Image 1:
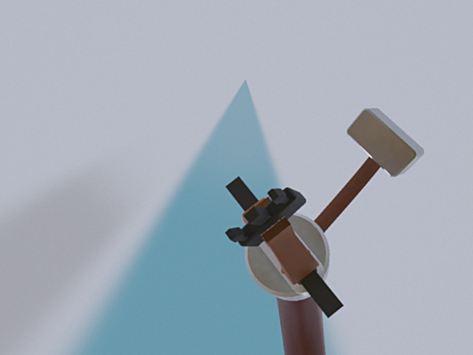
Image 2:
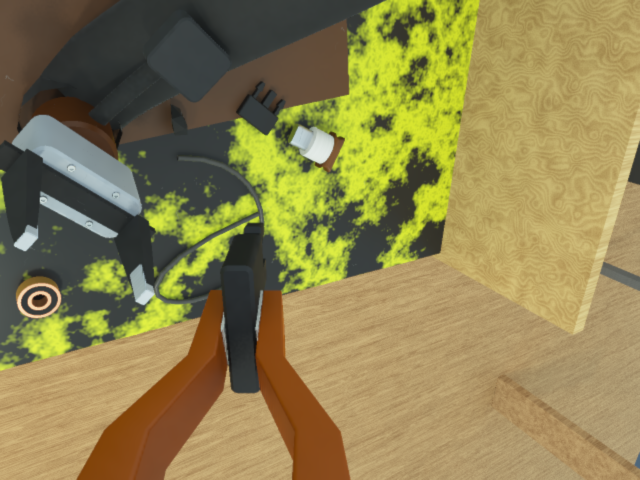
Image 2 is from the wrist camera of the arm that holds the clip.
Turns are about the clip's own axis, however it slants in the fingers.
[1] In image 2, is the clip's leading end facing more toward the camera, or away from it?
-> Away
